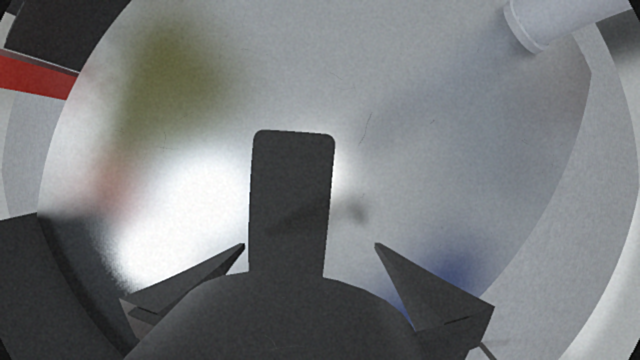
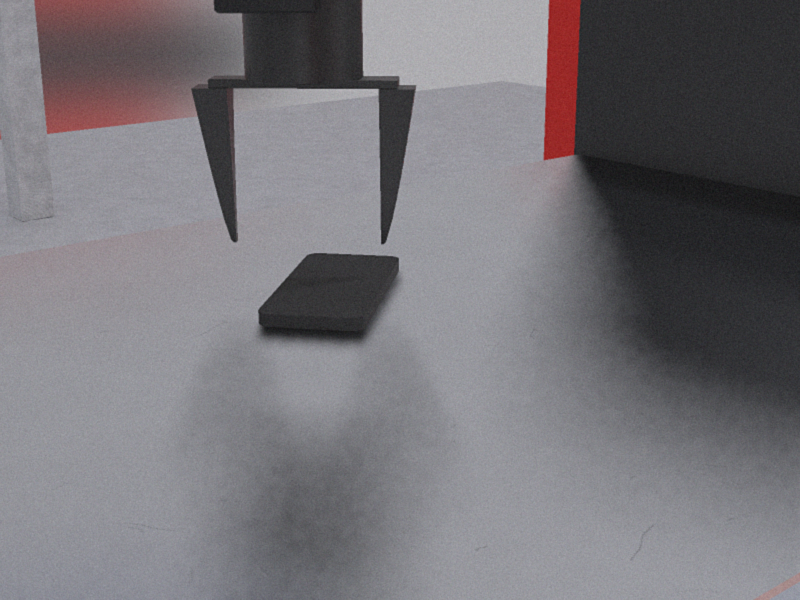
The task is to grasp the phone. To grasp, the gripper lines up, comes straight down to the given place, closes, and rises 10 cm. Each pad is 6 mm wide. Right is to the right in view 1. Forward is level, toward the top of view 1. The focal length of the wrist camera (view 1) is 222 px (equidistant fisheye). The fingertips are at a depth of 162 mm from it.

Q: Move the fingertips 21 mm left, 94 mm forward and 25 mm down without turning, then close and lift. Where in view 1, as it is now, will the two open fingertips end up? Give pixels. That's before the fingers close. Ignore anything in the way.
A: (229, 129) and (345, 125)

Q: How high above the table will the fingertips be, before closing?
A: 7 mm

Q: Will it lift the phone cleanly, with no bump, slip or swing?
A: No.

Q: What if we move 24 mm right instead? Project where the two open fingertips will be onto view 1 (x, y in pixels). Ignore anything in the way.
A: (274, 247) and (402, 243)
